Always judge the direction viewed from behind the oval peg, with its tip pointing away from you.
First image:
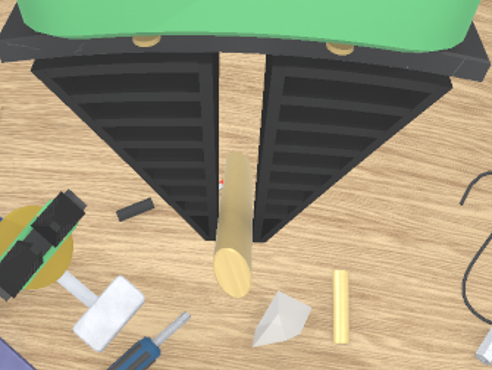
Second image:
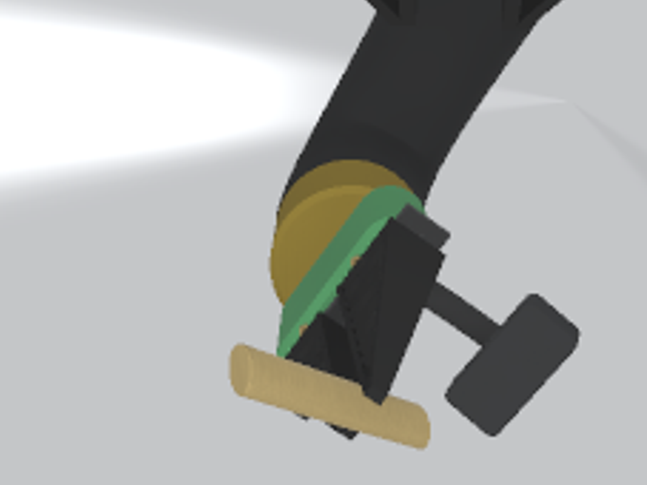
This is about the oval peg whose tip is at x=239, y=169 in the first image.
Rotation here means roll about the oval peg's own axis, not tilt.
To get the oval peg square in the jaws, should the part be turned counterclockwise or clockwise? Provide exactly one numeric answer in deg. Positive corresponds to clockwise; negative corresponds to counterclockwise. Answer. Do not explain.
19

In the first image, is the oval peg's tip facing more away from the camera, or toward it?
away

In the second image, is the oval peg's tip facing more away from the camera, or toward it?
toward
